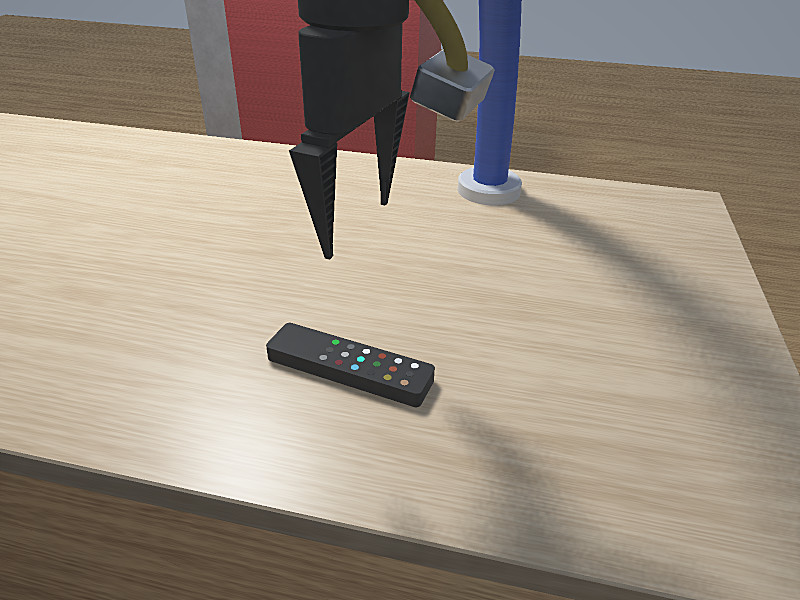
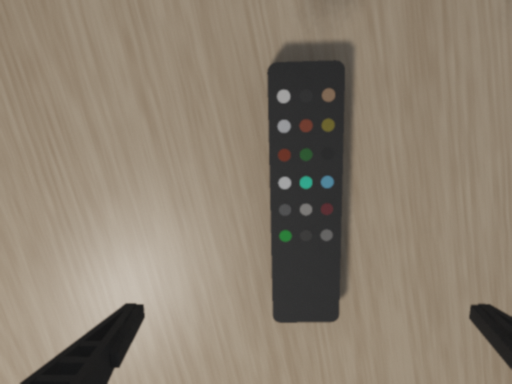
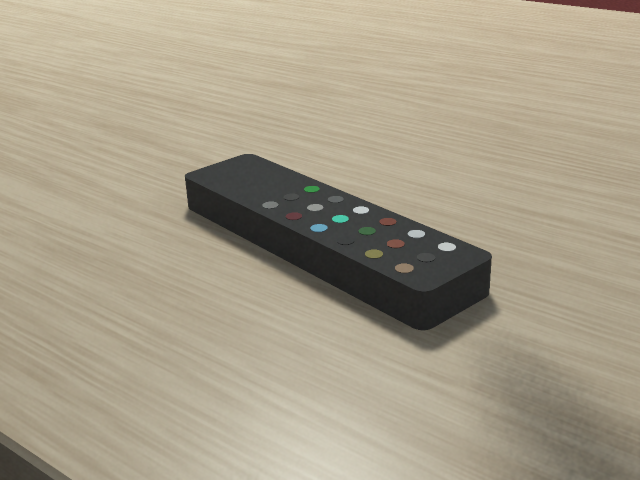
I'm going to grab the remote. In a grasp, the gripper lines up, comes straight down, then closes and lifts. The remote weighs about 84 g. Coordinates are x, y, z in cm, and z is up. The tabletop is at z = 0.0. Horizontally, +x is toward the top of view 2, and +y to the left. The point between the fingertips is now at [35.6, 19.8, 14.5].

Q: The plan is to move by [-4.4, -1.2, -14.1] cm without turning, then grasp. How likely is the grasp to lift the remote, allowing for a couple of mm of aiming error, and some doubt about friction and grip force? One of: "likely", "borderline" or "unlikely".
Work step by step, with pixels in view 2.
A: Open fingertips: [230, 254] and [376, 254]
Their height above the table: 0.4 cm
Way in: clear.
The fingers overlap it by 1.3 cm from their tips.
Width at the pads: 4.0 cm
Once gripped, the pads press on it head-on.
Weight: about 84 g
Center of mass: [304, 198], 3.8 cm horizontally from the middle of where it's gripped
The pads can hold that.
Answer: likely
